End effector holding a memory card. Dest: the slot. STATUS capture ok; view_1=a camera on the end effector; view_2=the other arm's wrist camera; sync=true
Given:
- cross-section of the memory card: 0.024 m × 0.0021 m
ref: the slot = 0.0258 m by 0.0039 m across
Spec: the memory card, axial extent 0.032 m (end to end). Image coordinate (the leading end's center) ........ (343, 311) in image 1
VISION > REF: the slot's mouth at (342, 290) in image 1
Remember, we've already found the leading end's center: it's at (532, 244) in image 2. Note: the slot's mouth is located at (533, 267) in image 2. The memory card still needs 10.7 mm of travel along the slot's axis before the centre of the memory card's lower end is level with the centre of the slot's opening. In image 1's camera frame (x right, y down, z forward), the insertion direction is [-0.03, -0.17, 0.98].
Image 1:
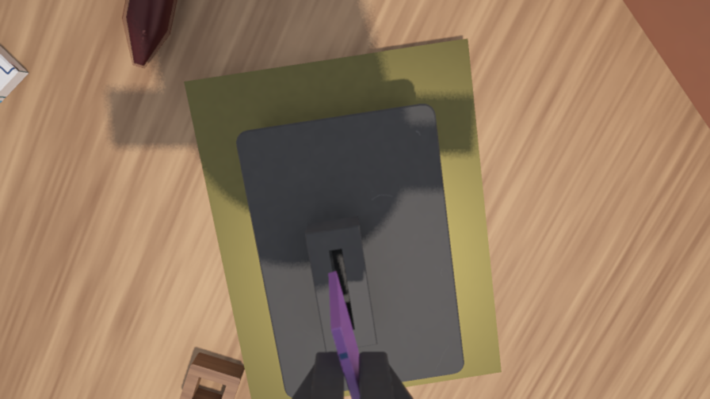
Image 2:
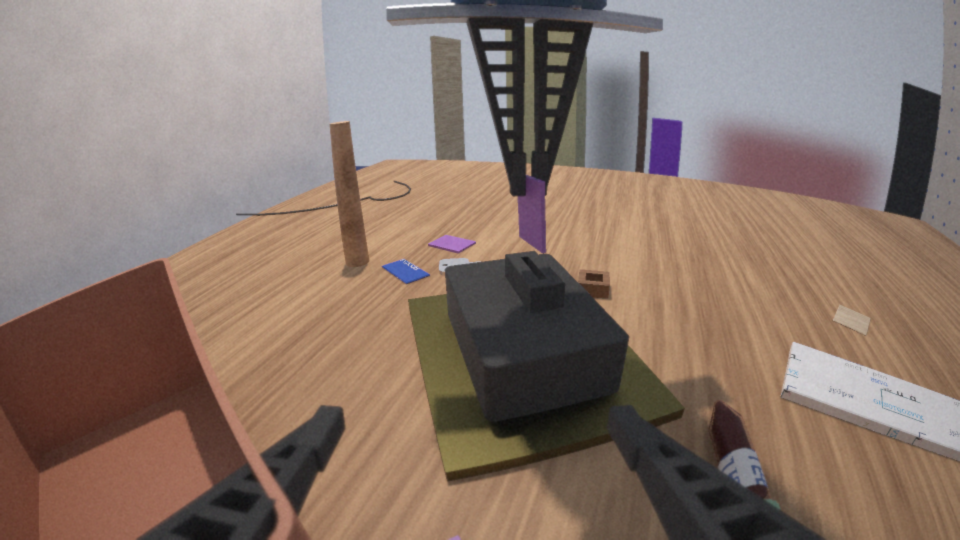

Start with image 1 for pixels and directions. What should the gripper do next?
Swing the memory card's back end 2° to the left, pivoting on its leading end. Turn it 6° clockwise, as seen from its back end. Shift the memory card 2 mm nearer to the camera. Then push it straight in.
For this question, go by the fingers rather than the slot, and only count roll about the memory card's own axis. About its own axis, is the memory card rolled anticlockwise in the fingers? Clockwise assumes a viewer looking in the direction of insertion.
Yes
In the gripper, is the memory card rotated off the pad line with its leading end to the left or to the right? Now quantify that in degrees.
Left, 3°
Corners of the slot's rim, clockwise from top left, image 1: (328, 250), (341, 248), (355, 329), (342, 331)
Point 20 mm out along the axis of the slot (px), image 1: (342, 320)
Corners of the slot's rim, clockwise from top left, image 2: (520, 257), (527, 256), (547, 278), (539, 279)
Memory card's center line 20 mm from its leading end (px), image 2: (530, 202)
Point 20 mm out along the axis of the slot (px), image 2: (534, 227)
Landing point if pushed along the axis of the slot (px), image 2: (531, 265)
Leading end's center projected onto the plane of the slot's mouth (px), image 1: (343, 296)
